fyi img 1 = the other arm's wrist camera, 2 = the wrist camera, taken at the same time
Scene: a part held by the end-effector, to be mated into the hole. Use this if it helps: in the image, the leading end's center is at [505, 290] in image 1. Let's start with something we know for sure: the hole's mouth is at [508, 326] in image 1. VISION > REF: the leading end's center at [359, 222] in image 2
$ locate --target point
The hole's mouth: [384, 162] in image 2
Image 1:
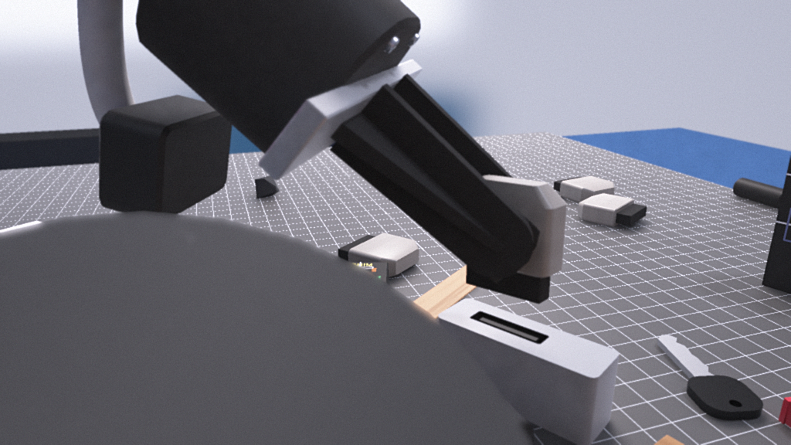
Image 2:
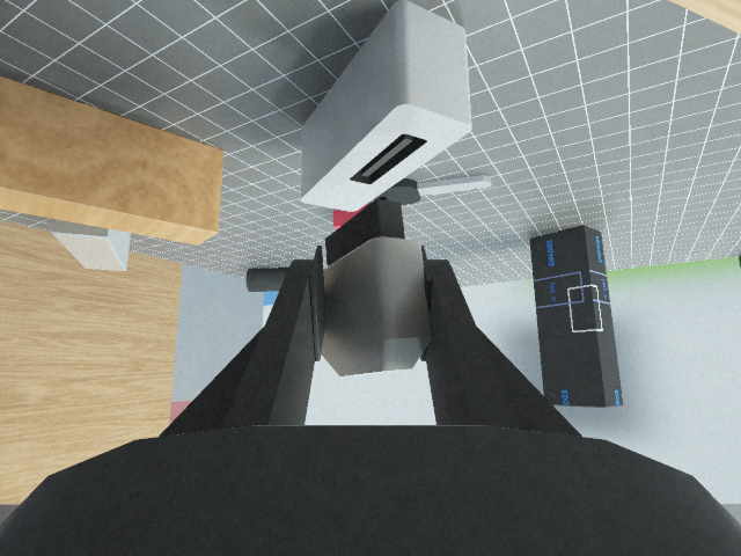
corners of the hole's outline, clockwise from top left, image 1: [468, 317], [479, 310], [550, 336], [539, 344]
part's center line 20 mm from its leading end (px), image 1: [508, 232]
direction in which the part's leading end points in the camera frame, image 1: [0.00, 0.97, 0.25]
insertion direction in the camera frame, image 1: [0.01, 0.94, 0.33]
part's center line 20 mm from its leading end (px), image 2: [366, 300]
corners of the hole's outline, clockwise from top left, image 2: [348, 179], [403, 132], [429, 140], [370, 185]
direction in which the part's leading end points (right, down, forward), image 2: [-0.09, -0.97, 0.22]
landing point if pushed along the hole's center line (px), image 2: [359, 159]
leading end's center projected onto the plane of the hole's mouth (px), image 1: [503, 335]
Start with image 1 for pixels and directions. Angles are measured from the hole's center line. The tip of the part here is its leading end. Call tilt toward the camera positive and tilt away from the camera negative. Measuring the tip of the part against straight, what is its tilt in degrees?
+5°
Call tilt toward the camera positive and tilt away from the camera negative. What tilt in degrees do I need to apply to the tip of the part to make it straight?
-5°
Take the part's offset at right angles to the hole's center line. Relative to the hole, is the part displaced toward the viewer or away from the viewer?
Toward the viewer
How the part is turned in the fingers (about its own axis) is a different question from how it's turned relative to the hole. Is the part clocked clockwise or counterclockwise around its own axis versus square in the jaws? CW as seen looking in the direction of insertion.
clockwise
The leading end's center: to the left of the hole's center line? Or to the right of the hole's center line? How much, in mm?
left, 2 mm
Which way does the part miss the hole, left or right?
left
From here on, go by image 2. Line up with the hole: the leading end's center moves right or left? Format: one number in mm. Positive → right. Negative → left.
7
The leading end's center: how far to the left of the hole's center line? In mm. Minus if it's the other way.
7
